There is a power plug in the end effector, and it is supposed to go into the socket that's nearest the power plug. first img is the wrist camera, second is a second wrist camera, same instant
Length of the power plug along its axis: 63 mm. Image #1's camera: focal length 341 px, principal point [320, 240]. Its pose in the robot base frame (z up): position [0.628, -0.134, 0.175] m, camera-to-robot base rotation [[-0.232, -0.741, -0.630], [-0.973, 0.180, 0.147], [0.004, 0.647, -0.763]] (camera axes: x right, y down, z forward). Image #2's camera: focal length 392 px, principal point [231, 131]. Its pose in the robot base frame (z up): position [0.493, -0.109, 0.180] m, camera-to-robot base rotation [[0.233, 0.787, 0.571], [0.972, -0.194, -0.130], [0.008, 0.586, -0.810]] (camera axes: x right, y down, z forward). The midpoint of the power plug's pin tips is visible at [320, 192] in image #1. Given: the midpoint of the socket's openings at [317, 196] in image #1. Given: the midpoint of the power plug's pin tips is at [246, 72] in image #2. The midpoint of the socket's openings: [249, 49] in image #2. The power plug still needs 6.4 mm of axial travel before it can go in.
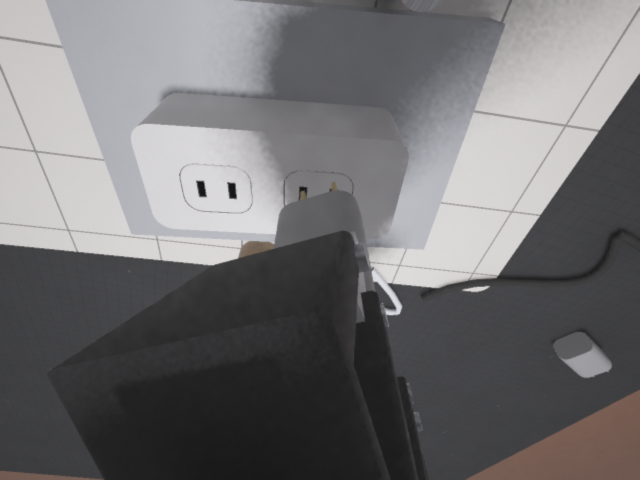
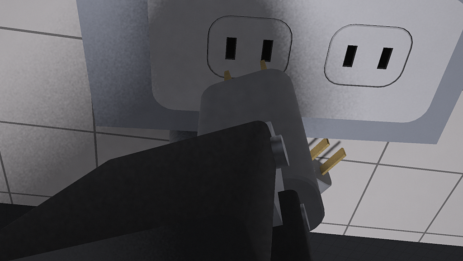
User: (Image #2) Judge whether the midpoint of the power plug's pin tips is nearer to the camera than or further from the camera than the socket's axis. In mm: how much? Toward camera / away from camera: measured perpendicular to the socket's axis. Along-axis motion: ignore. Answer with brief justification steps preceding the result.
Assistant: Image #2: tip at [246, 72], socket at [249, 49]
Image #1: tip at [320, 192], socket at [317, 196]
Let g be the gap along the axis, d the offset away from image #2's camera, and s the offset to the right in image #2
s ≈ -1.5 mm
In image #2 it looks 7.6 mm out along the axis: 0.41 g + 0.91 d + 0.01 s = 7.6
In image #1 it looks -1.2 mm out along the axis: 0.54 g - 0.83 d + 0.1 s = -1.2
Solving: g = 6.5 mm, d = 5.5 mm
=> 5.5 mm further

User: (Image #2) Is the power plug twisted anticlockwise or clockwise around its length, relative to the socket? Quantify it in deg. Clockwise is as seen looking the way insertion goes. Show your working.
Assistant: Across its tip, its midline runs from [227, 78] to [266, 66]
Matched to the socket, that would run from [226, 71] to [267, 73]
So it's rolled about 22° anticlockwise
=> 22 degrees anticlockwise
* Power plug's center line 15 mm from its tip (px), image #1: [320, 213]
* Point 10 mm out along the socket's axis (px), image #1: [317, 209]
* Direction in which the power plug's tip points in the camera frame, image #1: [-0.01, -0.62, 0.79]
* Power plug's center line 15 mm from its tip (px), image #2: [248, 96]
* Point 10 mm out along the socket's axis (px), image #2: [250, 62]
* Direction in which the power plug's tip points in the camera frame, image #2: [-0.01, -0.62, 0.79]
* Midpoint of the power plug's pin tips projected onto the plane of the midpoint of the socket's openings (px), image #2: [246, 64]
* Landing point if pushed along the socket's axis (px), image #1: [320, 184]
